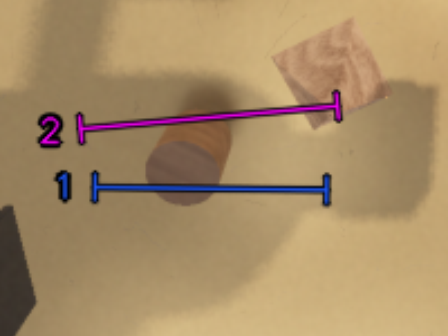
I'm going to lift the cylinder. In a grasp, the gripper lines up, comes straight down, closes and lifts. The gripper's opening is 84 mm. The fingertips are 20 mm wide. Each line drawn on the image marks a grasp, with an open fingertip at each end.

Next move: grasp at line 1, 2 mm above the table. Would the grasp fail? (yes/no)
yes
